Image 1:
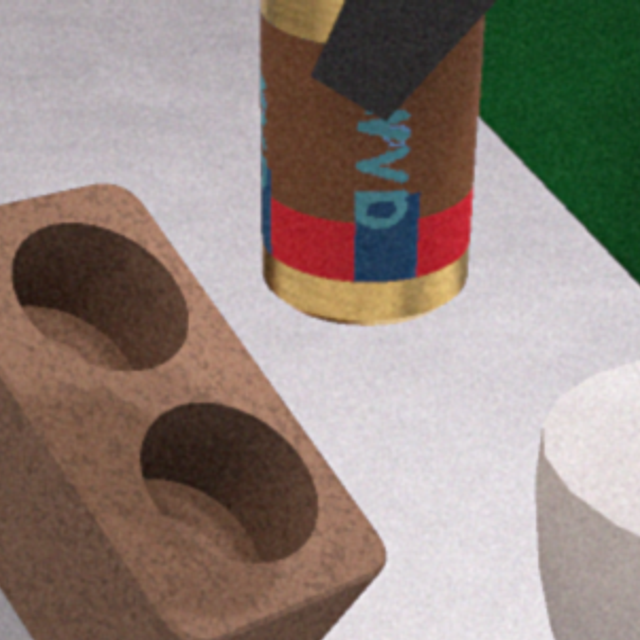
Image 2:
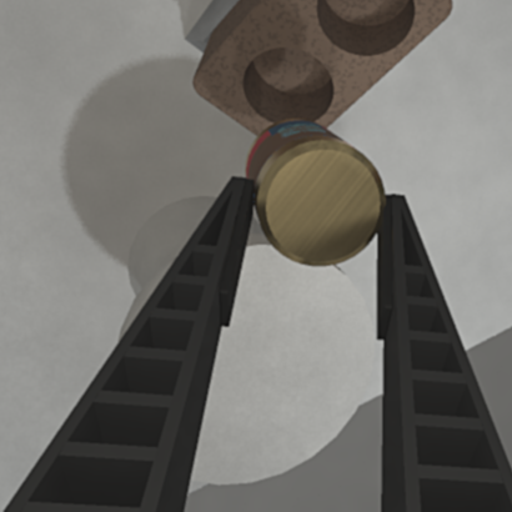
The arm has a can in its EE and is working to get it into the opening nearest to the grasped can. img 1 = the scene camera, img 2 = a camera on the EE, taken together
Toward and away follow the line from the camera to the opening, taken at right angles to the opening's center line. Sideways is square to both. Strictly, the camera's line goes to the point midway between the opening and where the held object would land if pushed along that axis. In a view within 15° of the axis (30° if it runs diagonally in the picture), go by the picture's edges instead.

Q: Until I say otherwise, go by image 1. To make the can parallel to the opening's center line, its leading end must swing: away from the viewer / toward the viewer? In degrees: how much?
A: 7° away
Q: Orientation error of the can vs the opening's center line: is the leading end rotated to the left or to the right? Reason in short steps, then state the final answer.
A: Leading end at (364, 282)
20 mm back along its center line: (367, 162)
If it were straight, that would be at (425, 196)
The difference has a component of 66.8 px to the left
At about 6.69 px/mm, that's 66.8 / 6.69 = 10.0 mm
Its rear end leans asin(10.0 / 20) = 30° that way, so its leading end points to the right
Answer: Right
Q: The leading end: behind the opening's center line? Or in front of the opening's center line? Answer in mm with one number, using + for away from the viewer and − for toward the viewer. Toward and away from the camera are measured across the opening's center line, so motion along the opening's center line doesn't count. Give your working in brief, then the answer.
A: Image 1: leading end at (364, 282), opening at (230, 481)
Image 2: leading end at (295, 168), opening at (288, 88)
Let g be the gap along the axis, d the offset away from image 1's camera, and s the offset to the right in image 1
s ≈ -1.0 mm
In image 1 it looks 37.5 mm out along the axis: 0.7 g + 0.72 d = 37.5
In image 2 it looks 7.0 mm across the axis (right is positive): 1.0 d - 0.05 s = 7.0
Solving: g = 46.4 mm, d = 7.0 mm
Answer: 7.0
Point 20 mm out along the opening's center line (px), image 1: (279, 412)
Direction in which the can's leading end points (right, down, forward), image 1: [0.01, 0.79, 0.61]
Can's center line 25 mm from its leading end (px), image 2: (306, 183)
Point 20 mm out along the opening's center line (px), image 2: (282, 118)
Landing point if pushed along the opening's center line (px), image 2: (307, 91)
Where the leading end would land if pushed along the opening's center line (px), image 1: (242, 454)
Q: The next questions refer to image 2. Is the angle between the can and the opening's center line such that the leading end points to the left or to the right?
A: Left
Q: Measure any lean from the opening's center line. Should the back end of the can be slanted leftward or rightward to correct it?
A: It should be slanted leftward.
